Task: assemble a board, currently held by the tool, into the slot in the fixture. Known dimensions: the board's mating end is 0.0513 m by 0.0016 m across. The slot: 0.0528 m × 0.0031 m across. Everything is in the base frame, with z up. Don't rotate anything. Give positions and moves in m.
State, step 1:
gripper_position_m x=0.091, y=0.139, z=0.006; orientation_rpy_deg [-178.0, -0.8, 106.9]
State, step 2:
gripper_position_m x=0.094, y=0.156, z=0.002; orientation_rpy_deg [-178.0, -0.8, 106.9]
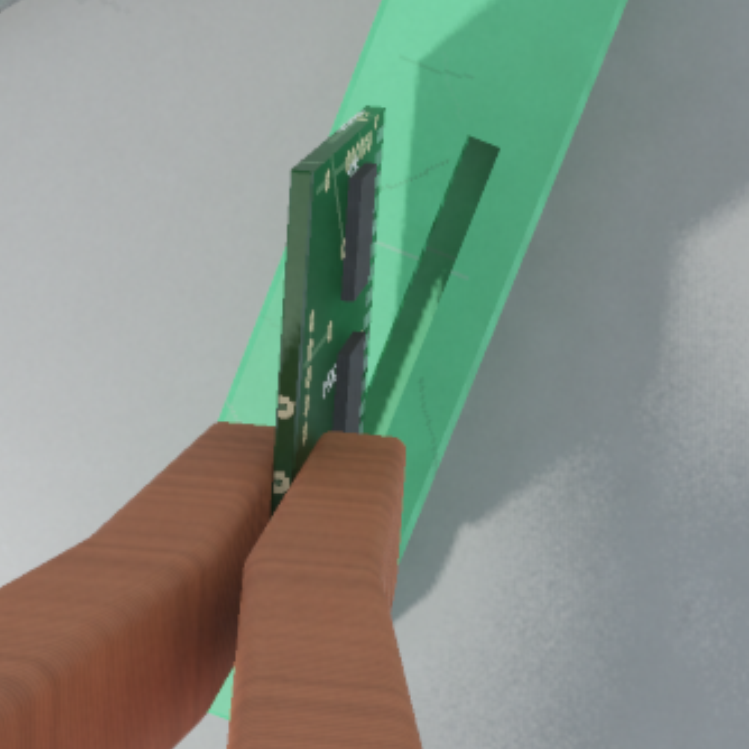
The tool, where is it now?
x=0.094, y=0.156, z=0.002
